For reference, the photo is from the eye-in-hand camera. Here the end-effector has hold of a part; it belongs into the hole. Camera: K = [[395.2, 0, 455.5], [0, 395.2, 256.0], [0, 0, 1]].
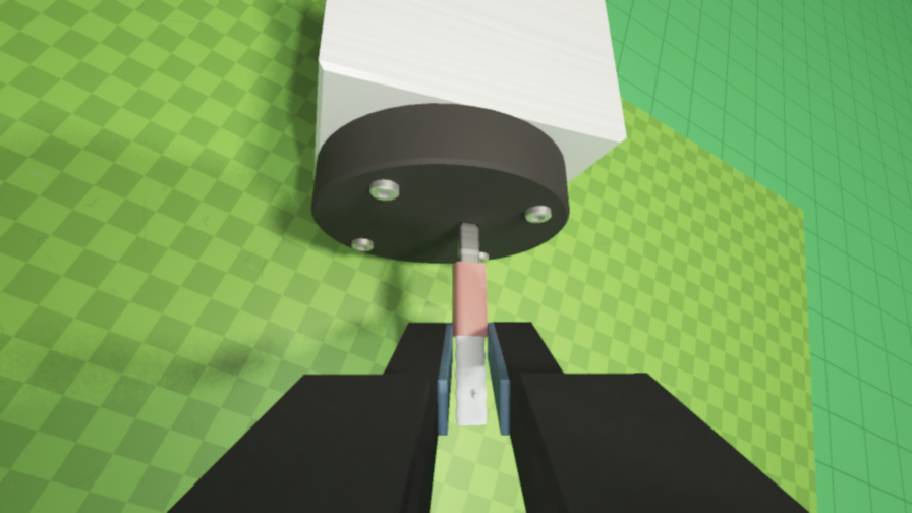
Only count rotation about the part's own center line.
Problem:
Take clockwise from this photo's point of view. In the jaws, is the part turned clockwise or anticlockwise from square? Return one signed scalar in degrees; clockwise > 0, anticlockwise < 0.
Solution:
21.1
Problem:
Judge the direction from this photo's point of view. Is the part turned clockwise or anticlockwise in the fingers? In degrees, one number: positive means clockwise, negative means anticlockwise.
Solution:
21.1
